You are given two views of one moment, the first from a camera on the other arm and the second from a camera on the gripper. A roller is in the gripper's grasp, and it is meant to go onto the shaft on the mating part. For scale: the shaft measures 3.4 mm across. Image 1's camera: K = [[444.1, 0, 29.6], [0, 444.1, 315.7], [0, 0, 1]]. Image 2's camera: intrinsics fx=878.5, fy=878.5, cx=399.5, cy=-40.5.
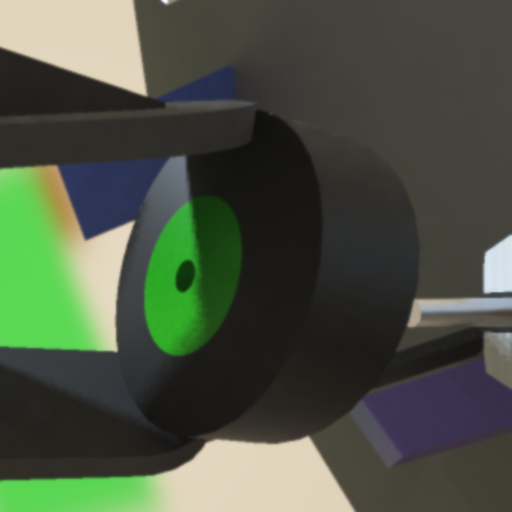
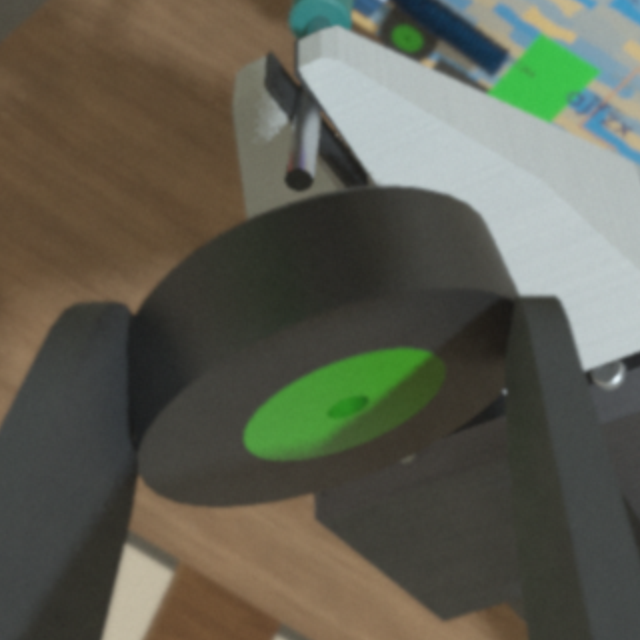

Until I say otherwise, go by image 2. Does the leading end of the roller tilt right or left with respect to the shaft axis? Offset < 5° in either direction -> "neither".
Left
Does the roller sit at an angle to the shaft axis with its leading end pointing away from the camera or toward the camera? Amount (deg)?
13° toward
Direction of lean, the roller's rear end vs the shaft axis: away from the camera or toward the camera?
Away
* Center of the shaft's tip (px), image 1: [410, 313]
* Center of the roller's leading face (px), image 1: [262, 290]
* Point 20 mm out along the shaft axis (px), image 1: [234, 314]
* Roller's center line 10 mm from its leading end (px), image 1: [189, 277]
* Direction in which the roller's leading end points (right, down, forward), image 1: [0.96, 0.15, 0.24]
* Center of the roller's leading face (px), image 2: [317, 298]
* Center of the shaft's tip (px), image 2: [298, 180]
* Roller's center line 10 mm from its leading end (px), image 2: [346, 399]
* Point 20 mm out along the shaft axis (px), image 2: [280, 319]
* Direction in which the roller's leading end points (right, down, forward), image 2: [-0.32, -0.63, 0.71]
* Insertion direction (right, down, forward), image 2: [-0.02, -0.43, 0.90]
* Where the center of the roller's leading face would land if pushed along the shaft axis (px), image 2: [327, 181]
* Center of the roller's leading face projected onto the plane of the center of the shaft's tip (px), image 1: [421, 288]
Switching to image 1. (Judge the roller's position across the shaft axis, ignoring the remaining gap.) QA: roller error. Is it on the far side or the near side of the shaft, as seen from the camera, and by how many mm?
Near side, 2 mm
